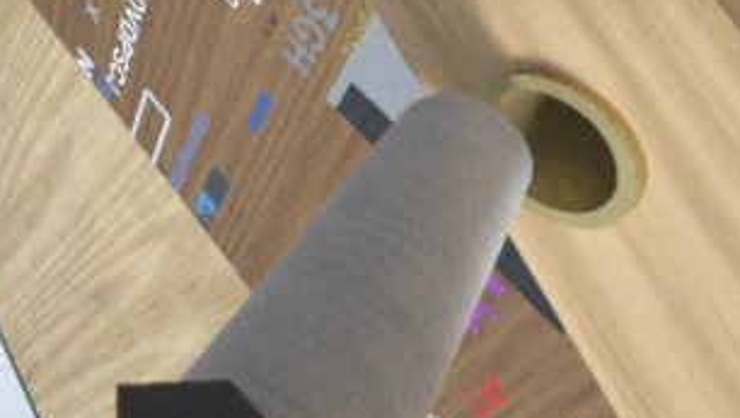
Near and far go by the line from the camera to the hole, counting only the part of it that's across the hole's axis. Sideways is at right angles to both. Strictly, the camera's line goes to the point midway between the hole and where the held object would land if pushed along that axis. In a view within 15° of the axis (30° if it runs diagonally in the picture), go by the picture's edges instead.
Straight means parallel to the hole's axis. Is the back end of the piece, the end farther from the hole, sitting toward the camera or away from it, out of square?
Toward the camera
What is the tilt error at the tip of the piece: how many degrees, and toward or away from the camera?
17° away from the camera
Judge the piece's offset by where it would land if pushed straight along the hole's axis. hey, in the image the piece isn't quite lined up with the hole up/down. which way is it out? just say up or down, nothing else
up
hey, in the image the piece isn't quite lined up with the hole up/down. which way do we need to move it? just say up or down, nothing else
down
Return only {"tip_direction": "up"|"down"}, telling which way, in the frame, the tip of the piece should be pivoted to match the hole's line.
{"tip_direction": "down"}
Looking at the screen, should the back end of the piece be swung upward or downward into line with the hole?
upward
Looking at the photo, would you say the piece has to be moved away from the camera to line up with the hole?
No
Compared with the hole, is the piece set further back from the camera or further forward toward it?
Further back
